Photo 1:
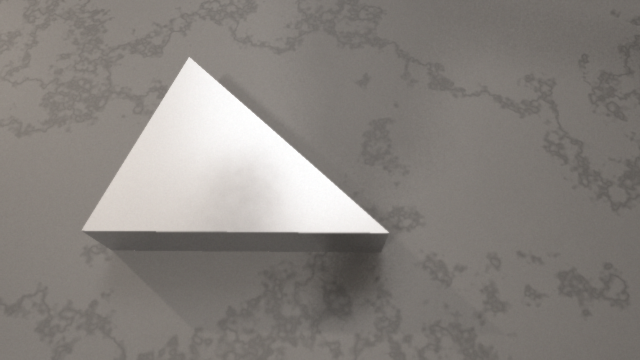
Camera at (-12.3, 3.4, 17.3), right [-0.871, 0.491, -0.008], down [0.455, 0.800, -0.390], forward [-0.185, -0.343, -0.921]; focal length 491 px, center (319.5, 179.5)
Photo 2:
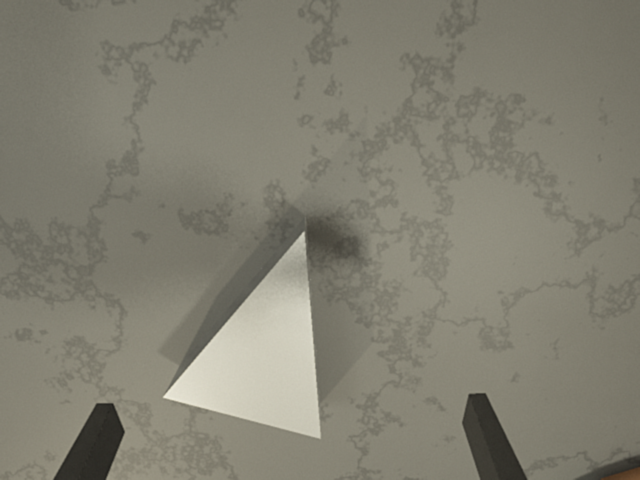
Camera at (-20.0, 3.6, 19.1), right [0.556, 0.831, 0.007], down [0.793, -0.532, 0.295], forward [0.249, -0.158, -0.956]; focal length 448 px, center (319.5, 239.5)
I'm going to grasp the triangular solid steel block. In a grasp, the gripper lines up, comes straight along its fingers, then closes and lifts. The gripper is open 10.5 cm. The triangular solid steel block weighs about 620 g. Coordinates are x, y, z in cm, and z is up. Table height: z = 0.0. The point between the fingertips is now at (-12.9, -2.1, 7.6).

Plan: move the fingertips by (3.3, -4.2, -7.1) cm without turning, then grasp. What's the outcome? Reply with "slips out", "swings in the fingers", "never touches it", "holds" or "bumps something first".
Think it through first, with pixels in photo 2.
Open fingertips: (160, 406) and (375, 400)
Their height above the table: 0.6 cm
Way in: clear.
The fingers overlap it by 1.9 cm from their tips.
They meet a corner or a slope.
That's too steep for friction to hold.
Answer: slips out
